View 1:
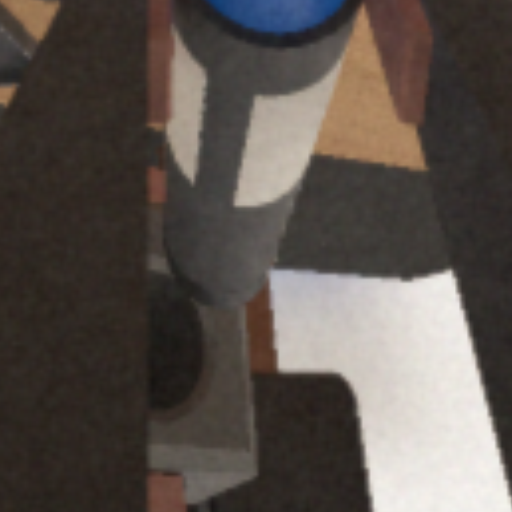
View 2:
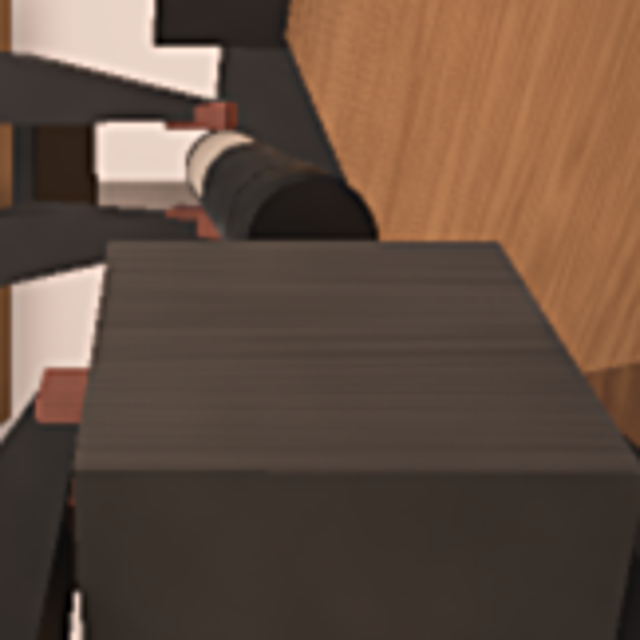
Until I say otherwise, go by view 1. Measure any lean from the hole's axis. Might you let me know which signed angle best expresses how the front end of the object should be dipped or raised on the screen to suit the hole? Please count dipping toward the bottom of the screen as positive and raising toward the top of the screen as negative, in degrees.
+4.2°
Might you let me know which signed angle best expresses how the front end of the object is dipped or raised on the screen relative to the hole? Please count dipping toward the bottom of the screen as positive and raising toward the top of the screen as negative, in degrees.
-4.2°
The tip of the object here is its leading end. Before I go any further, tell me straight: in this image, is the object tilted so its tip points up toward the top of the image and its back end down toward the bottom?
Yes
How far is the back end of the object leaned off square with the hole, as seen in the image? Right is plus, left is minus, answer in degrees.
-21.5°
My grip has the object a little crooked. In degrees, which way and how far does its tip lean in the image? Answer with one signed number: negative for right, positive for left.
-21.5°
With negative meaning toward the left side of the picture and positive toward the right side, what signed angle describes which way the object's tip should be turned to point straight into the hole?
-21.5°
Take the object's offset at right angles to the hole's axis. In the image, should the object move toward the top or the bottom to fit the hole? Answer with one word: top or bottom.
bottom
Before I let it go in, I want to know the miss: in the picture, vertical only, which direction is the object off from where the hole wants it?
Up
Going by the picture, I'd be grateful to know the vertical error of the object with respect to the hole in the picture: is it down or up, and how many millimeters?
Up, 7.4 mm
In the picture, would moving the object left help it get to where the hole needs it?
Yes
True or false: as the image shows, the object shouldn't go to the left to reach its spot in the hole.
False
